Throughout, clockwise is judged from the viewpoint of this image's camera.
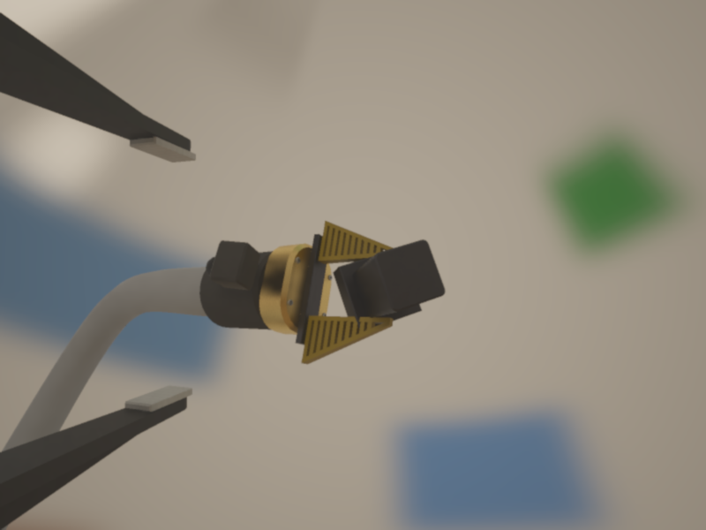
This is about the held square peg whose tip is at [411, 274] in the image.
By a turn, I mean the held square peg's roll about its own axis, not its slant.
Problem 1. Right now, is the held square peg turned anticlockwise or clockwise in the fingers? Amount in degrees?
anticlockwise, 28°
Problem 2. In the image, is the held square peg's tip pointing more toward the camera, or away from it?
toward
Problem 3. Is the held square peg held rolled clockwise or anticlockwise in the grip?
anticlockwise
